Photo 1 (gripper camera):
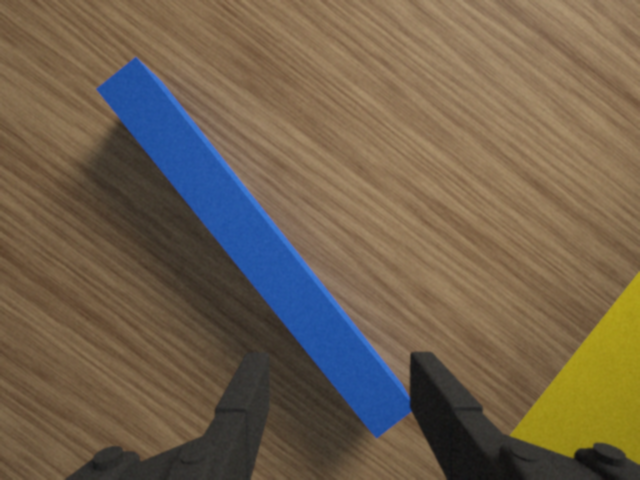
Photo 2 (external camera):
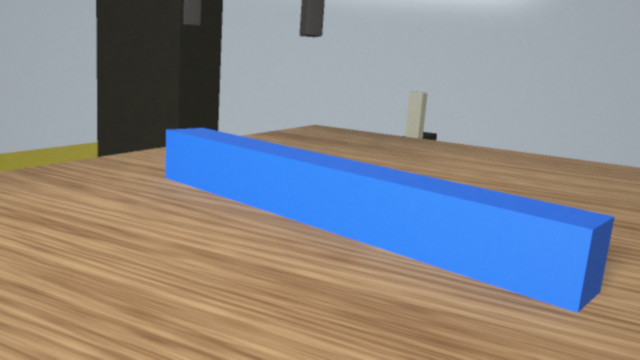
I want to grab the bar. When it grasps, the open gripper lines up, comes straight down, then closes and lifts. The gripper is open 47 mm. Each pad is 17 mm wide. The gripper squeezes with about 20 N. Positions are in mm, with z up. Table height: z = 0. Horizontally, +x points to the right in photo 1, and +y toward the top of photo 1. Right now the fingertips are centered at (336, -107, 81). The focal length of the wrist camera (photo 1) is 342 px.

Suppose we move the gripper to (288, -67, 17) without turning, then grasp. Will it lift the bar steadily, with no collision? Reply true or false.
false
